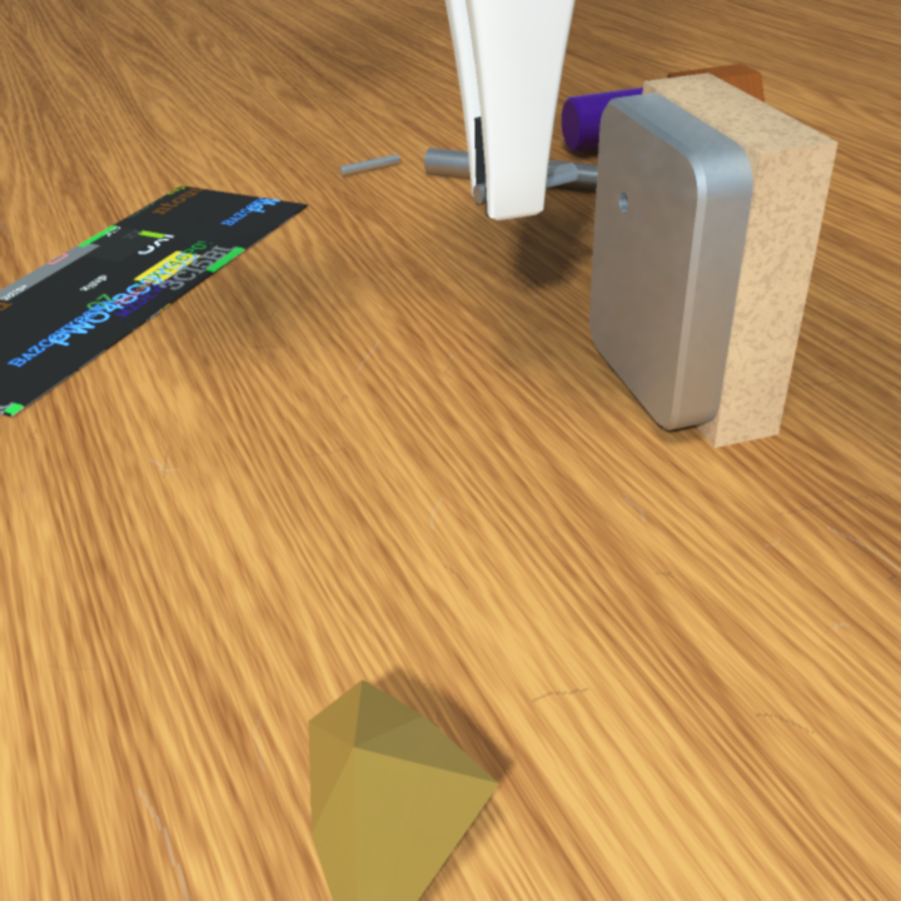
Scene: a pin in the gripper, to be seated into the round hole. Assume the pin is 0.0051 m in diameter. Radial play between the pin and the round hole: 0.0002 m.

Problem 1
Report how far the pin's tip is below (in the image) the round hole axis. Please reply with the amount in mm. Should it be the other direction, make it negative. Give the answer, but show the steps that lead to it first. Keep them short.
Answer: Tip at (572, 171), round hole at (623, 201)
Gap along the axis ≈ 14.9 mm
Pushed straight in, it lands at (621, 164)
Its miss has a component of 36.9 px up in the image
Scale that way ≈ 3.6 px/mm
Offset = 36.9 / 3.6 = 10.2 mm
=> -10.2
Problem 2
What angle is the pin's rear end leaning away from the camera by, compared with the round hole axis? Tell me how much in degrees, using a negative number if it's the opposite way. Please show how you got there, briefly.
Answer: If it were straight, the pin would be seen about 69° from end-on
It's seen about 57° from end-on
Its rear end leans 69 - 57 = 12° toward the camera, so its tip points away from the camera
=> -12
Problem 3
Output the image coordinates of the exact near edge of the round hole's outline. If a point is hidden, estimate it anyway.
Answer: (627, 201)
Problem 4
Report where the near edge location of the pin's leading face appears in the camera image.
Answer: (577, 170)
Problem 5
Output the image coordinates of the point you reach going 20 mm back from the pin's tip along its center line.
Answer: (512, 186)
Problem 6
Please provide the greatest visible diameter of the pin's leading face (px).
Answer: 19
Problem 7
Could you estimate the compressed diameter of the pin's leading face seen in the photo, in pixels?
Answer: 10
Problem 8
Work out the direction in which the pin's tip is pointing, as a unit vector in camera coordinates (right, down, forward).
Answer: [0.87, -0.31, 0.38]
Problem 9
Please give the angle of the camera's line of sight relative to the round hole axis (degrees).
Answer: 66
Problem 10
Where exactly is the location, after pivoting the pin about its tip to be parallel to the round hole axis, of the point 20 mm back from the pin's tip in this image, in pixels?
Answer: (505, 181)
